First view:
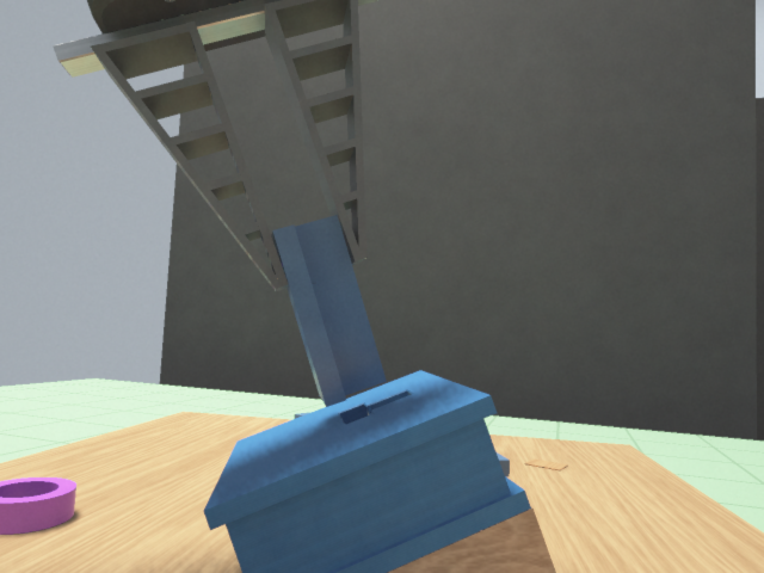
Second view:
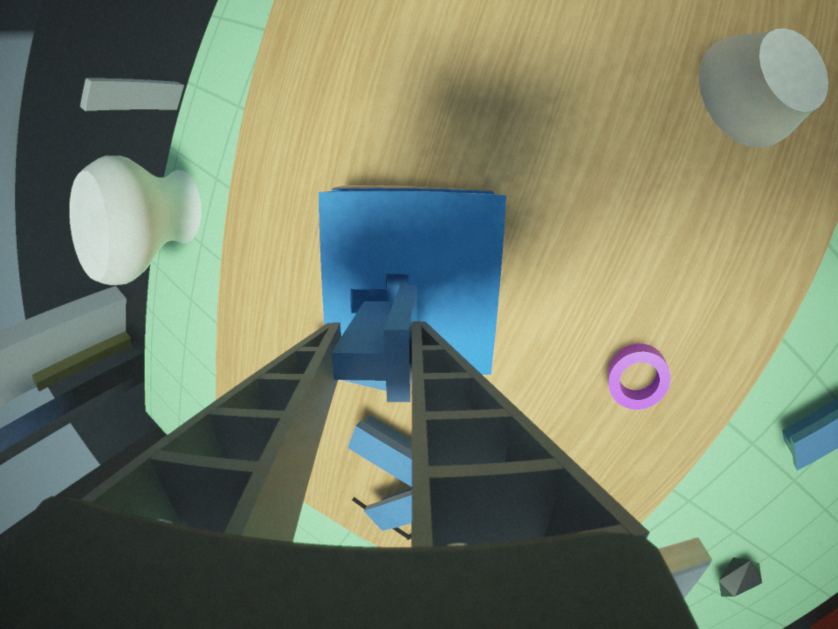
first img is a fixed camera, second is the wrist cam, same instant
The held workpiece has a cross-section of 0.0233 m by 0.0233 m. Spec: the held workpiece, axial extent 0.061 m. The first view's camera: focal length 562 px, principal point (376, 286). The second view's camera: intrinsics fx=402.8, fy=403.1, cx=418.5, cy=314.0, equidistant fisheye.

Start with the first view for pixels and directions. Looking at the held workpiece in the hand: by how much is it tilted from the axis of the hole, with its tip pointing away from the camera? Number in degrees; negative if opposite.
4

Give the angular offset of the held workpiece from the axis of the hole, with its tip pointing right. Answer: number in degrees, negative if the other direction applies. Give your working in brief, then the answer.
Tip at (353, 389)
50 mm back along its center line: (313, 255)
If it were straight, that would be at (306, 258)
The difference has a component of 7.2 px right
At about 2.82 px/mm, that's 7.2 / 2.82 = 2.6 mm
Its back end leans asin(2.6 / 50) = 3° that way, so its tip points left
=> -3

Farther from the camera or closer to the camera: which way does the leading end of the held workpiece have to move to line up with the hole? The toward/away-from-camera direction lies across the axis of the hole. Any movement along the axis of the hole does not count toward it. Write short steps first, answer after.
The first view: tip at (353, 389), hole at (376, 404)
The second view: tip at (390, 311), hole at (379, 301)
Let g be the gap along the axis, d the offset away from the first view's camera, and s the offset to the right in the first view
s ≈ -5.8 mm
In the first view it looks 7.7 mm out along the axis: 0.98 g + 0.18 d = 7.7
In the second view it looks 2.7 mm out along the axis: 0.33 g + 0.93 d + 0.16 s = 2.7
Solving: g = 7.6 mm, d = 1.2 mm
=> closer

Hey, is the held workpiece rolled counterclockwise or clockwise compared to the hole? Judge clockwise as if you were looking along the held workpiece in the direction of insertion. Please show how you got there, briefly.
Across its tip, its midline runs from (322, 400) to (383, 379)
Matched to the hole, that would run from (322, 400) to (384, 379)
So it's rolled about 2° counterclockwise
=> counterclockwise
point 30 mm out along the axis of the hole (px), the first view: (347, 325)
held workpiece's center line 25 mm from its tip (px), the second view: (384, 328)
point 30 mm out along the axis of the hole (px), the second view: (372, 326)
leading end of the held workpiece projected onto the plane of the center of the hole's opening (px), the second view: (391, 305)
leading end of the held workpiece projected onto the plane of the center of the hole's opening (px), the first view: (360, 409)

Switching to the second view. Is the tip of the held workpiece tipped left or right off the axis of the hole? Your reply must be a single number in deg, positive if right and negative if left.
3

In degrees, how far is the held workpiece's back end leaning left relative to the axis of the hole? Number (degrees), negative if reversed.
3
